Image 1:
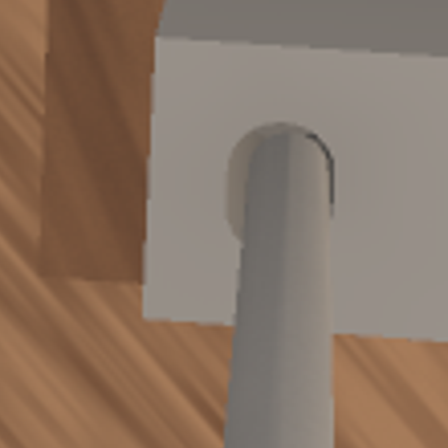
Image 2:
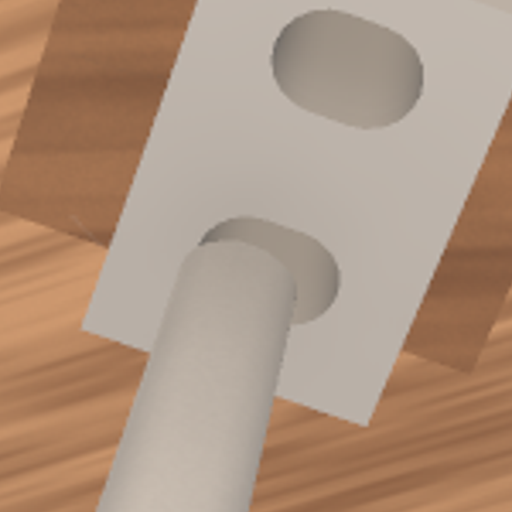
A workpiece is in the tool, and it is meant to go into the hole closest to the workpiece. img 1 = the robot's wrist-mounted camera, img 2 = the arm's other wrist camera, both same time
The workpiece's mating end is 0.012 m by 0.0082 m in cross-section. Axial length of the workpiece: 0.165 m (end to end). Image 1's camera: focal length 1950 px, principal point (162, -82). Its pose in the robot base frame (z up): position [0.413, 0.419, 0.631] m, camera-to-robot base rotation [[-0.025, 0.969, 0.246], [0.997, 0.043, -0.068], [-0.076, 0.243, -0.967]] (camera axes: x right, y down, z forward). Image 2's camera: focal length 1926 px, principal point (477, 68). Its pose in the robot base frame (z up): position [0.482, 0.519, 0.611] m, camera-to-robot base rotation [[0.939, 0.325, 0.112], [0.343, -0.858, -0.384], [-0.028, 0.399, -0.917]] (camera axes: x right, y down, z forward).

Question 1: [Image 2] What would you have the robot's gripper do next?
Shift the workpiece 3 mm right. Then slide it straight in.
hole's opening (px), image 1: (279, 190)
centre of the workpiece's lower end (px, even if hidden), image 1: (288, 173)
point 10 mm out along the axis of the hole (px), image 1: (277, 228)
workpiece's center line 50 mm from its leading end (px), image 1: (279, 406)
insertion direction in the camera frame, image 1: [0.08, -0.24, 0.97]
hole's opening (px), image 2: (267, 271)
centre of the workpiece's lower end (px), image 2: (243, 265)
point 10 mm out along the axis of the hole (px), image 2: (254, 322)
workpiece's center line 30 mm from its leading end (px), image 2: (195, 434)
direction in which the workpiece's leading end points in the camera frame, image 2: [0.03, -0.40, 0.92]
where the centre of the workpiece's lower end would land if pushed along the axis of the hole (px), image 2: (245, 257)
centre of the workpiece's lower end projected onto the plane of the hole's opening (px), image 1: (288, 167)

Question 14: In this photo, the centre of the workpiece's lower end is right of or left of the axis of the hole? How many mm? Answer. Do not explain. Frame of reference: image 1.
right, 1 mm

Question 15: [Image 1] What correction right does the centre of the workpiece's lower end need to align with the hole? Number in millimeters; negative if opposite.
-1
